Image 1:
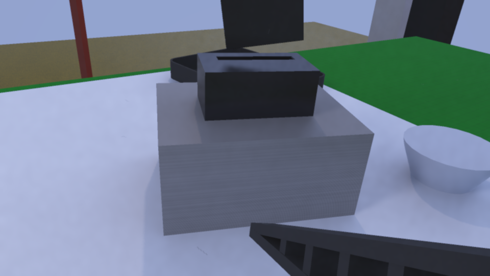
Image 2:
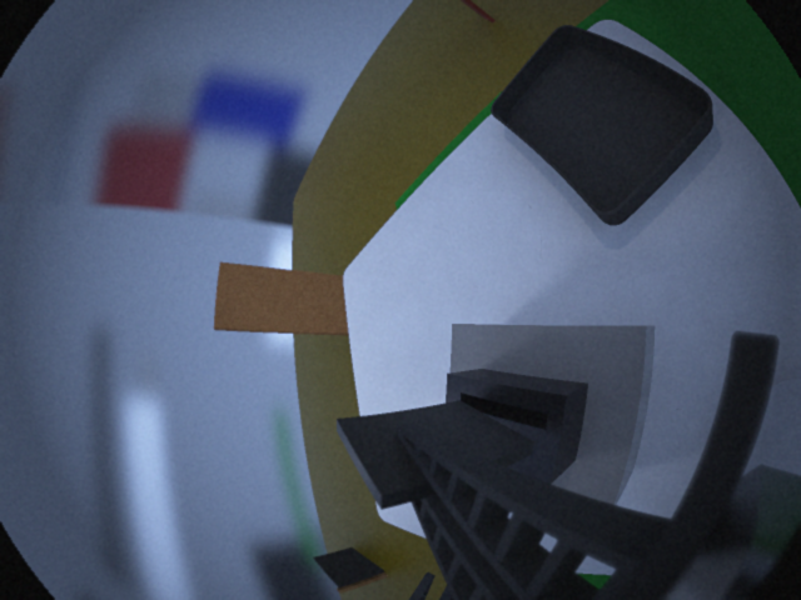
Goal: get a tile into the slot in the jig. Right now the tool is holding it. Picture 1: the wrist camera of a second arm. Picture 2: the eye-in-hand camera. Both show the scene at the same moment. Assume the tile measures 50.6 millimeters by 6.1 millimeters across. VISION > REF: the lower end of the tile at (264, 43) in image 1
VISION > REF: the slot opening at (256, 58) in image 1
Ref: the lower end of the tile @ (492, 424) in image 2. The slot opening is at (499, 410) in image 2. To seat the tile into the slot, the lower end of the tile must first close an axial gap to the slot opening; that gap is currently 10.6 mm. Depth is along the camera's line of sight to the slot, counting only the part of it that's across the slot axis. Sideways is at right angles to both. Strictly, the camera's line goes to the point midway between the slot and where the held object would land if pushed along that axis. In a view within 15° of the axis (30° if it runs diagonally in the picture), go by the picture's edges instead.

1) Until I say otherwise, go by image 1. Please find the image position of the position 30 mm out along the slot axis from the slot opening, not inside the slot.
(259, 11)
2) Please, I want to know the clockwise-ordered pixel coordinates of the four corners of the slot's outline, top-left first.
(217, 56), (290, 56), (294, 59), (218, 59)
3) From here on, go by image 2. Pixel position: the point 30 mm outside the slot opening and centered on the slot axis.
(456, 424)
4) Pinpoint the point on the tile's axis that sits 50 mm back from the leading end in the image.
(390, 450)
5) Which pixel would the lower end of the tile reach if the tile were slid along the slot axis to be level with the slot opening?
(505, 419)
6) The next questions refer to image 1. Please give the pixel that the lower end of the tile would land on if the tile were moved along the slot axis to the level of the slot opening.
(263, 59)
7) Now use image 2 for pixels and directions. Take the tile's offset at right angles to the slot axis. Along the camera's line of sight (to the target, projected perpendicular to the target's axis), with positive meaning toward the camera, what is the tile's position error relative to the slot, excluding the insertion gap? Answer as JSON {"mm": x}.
{"mm": 1.6}
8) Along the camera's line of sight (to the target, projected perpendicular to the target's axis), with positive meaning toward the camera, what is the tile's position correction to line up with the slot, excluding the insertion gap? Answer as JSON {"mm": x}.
{"mm": -1.6}
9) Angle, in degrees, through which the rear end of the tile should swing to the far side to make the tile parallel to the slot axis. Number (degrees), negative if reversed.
-9
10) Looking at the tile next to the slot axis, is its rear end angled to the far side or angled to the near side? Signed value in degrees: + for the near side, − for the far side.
-9
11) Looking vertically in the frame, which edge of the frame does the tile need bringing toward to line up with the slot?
The top edge
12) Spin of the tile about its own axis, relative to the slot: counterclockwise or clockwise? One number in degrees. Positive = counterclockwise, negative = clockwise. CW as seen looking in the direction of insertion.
-7
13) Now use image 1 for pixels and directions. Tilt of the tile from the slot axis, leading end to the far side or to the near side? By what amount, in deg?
far side, 5°
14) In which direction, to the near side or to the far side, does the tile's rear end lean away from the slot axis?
near side
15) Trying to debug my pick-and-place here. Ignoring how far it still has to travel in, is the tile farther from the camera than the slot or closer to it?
Closer
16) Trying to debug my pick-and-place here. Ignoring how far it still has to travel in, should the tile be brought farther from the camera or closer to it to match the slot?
Farther
